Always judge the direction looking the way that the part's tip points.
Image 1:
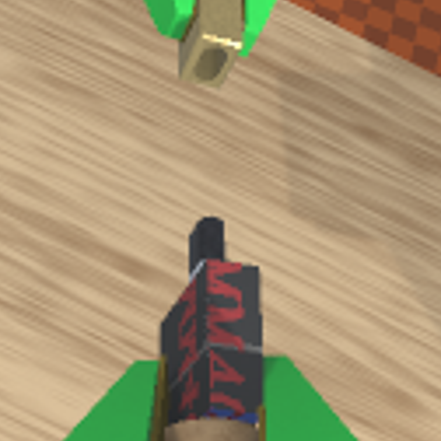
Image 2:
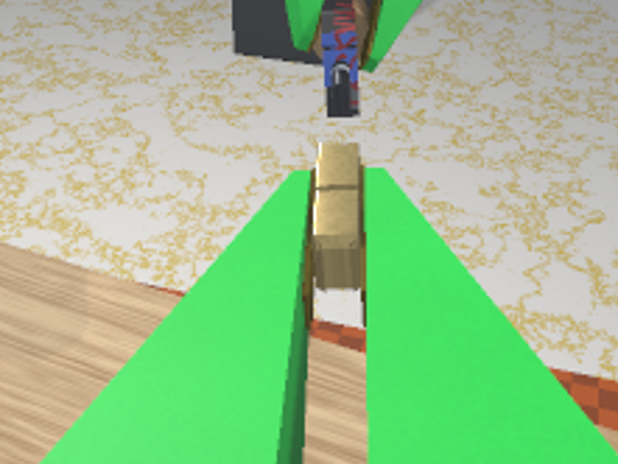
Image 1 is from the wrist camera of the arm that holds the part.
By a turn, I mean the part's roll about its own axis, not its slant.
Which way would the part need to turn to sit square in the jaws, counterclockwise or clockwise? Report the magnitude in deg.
Counterclockwise, 23.5°
